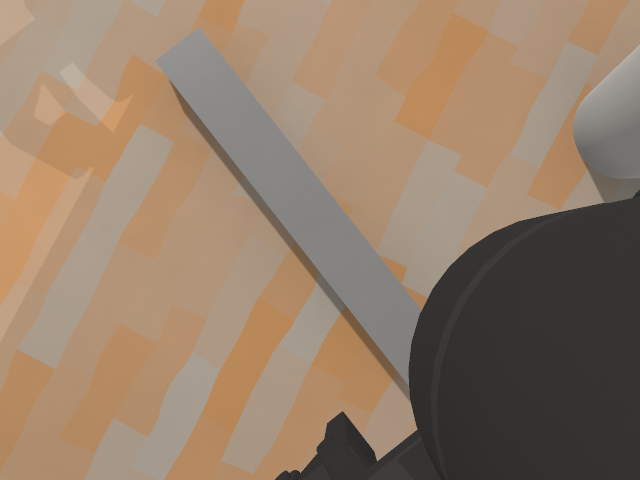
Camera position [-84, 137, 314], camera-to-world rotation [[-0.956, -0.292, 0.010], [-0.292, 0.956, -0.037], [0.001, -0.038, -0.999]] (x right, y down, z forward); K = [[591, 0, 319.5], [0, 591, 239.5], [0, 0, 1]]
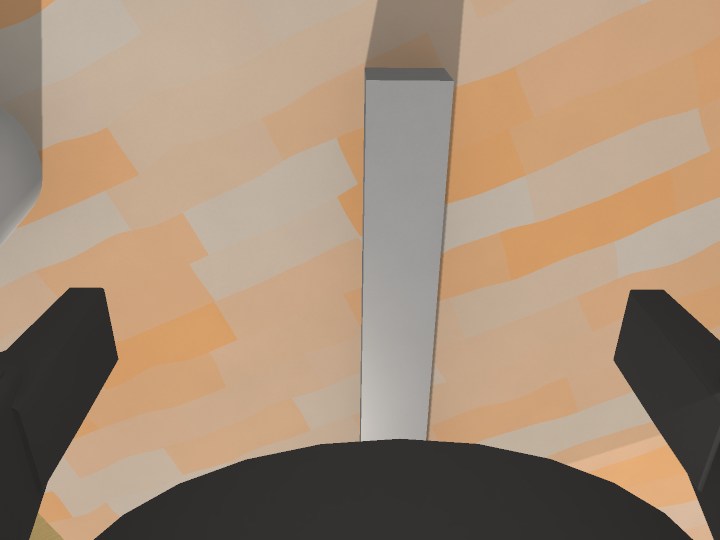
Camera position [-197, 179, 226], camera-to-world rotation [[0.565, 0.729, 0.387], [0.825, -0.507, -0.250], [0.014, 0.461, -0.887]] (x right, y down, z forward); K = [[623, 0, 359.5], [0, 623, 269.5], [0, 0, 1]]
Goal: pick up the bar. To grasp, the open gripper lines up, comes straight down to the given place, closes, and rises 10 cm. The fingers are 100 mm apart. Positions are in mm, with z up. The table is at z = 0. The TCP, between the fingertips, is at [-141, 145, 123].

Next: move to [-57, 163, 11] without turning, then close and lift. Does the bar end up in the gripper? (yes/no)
no
